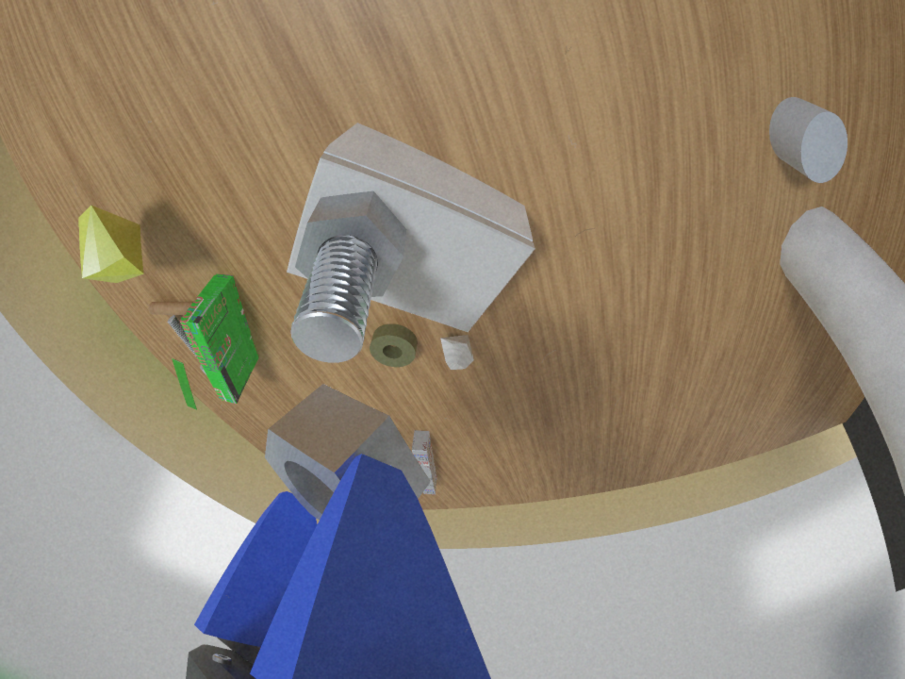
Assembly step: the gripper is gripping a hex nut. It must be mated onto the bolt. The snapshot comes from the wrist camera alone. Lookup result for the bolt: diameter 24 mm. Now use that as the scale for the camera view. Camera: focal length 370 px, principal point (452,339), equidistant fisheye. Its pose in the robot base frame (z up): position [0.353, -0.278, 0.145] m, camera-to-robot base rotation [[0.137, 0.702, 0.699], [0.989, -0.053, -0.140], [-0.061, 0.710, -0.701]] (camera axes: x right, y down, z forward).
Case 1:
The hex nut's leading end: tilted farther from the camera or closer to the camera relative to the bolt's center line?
Farther
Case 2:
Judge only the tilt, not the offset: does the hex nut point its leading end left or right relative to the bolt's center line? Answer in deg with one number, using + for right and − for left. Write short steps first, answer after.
Leading end at (364,447)
20 mm back along its center line: (318,495)
If it were straight, that would be at (359,514)
The difference has a component of 42.6 px left
At about 3.81 px/mm, that's 42.6 / 3.81 = 11.2 mm
Its rear end leans asin(11.2 / 20) = 34° that way, so its leading end points right
Final answer: 34
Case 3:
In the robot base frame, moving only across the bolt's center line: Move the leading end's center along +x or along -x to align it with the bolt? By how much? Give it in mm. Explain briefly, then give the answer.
Move right ≈ -16.2 mm, along [0.44, 0.89, -0.11]
Move farther from the camera ≈ -8.9 mm, along [0.90, -0.44, -0.02]
x: -16.2 × 0.44 + -8.9 × 0.9 = -15.1 mm
Final answer: -x, 15.1 mm
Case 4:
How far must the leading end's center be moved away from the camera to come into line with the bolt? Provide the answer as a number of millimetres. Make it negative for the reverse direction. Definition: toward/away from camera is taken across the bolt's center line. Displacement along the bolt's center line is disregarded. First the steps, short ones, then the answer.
Leading end at (364,447), bolt at (326,340)
Gap along the axis ≈ 29.1 mm
Pushed straight on, it lands at (372,367)
Its miss has a component of 17.3 px farther from the camera
Scale that way ≈ 1.94 px/mm
Offset = 17.3 / 1.94 = 8.9 mm
Final answer: -8.9
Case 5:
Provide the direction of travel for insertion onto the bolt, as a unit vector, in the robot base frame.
[-0.07, -0.09, -0.99]
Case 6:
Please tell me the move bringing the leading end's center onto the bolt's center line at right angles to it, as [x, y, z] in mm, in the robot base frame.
[-15.1, -10.5, 2.0]
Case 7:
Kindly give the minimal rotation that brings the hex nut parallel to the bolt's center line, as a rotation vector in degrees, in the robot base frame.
[-29, 19, 0]
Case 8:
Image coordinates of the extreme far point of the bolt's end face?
(324,361)
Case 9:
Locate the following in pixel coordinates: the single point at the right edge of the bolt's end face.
(360,347)
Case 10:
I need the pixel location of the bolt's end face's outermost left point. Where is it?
(292,334)
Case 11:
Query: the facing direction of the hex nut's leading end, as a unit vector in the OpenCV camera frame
[0.47, -0.47, 0.74]
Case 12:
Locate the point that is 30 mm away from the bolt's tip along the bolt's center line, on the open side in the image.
(307,427)
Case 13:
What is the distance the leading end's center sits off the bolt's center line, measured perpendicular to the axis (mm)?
18.5 mm
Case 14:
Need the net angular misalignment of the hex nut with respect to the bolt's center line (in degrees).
34 degrees
